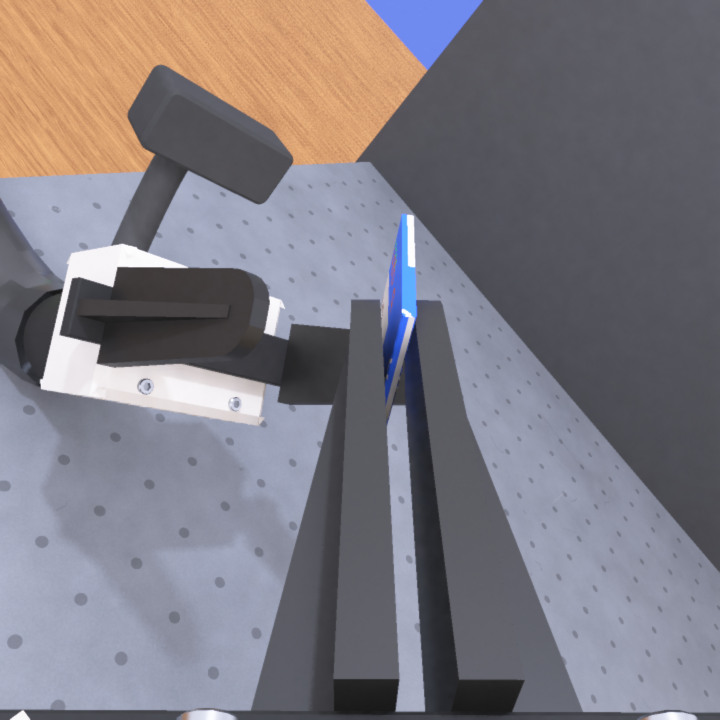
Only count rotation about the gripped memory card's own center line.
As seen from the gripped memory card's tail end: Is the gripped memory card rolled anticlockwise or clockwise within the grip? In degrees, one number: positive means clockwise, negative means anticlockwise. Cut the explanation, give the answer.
9
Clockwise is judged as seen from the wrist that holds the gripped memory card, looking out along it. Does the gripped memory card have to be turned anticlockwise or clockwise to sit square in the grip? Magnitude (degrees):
anticlockwise, 9°
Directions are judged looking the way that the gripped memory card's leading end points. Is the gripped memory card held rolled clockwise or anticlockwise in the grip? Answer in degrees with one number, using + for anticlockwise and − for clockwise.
-9
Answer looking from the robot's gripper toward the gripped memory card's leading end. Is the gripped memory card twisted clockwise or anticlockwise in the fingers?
clockwise
